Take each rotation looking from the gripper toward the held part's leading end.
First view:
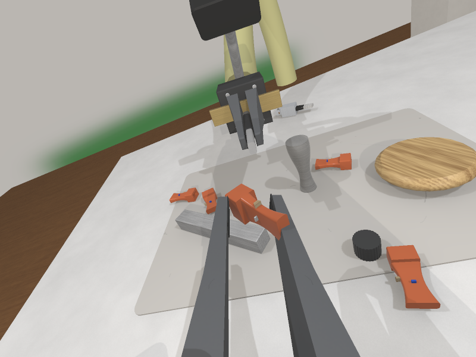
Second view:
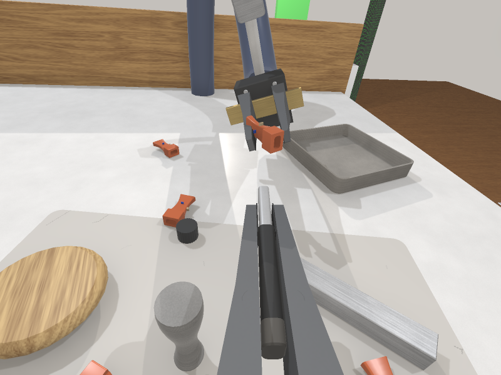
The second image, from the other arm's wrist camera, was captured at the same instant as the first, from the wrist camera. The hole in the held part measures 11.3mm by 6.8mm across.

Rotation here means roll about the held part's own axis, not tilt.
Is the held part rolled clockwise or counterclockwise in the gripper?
Counterclockwise
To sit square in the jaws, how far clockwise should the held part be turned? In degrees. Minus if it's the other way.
20
